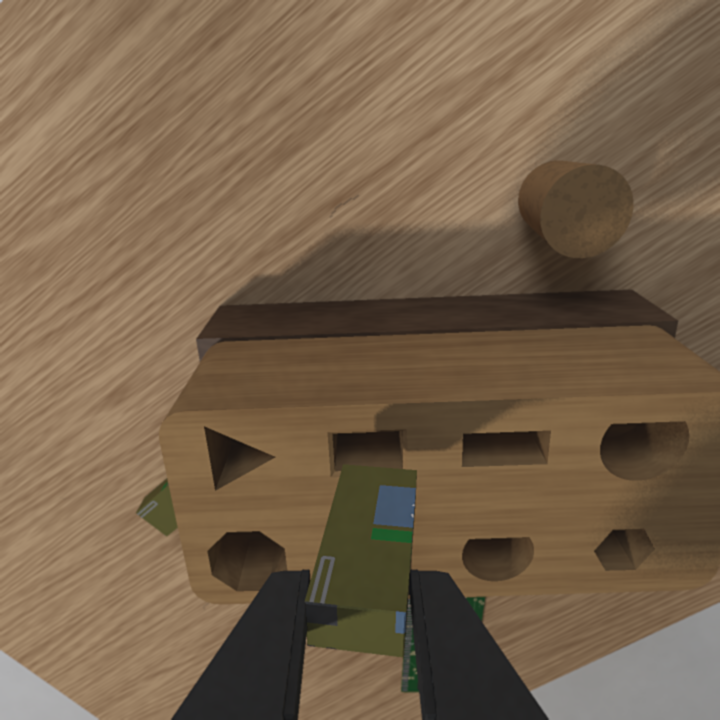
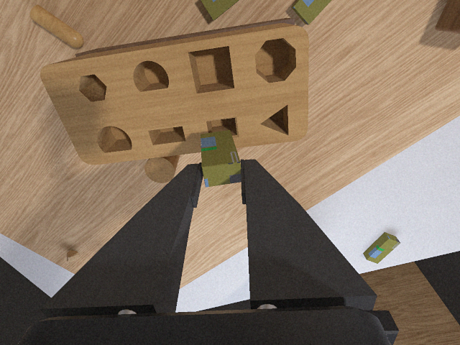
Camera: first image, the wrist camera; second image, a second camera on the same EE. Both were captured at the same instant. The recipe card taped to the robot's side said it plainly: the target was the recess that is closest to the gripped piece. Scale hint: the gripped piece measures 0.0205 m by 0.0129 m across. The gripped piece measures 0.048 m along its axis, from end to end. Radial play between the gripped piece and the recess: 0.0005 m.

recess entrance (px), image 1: [368, 453]
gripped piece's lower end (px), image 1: [379, 485]
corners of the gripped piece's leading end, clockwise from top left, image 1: [343, 463], [417, 469], [415, 507], [343, 500]
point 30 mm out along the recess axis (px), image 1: [369, 517]
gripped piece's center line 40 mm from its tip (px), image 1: [360, 598]
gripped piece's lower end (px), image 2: [216, 140]
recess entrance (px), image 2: [221, 128]
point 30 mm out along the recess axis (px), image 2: [219, 146]
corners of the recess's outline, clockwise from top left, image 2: [205, 122], [234, 118], [237, 135], [209, 139]
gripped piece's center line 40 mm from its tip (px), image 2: [221, 167]
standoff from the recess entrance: 17.8 mm
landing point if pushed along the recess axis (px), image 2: [218, 130]
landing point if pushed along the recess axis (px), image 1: [377, 450]
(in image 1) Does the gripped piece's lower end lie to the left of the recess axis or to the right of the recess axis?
right
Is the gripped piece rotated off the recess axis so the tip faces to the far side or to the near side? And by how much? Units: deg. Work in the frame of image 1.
near side, 0.7°
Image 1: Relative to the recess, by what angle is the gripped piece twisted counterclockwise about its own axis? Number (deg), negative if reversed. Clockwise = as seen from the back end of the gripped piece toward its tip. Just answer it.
-2.3
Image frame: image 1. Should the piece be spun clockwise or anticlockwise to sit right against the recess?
anticlockwise
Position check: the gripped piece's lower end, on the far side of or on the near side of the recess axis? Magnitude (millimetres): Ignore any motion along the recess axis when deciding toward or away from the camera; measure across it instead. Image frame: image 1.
near side, 1.1 mm
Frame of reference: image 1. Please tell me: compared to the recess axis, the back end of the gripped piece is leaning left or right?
left
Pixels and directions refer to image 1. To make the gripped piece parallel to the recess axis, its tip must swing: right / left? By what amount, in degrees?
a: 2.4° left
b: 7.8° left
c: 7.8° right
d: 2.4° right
b
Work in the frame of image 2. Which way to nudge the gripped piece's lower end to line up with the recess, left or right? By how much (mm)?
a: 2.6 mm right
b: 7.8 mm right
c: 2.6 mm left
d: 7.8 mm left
a
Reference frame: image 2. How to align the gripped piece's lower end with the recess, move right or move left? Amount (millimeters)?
right, 2.6 mm
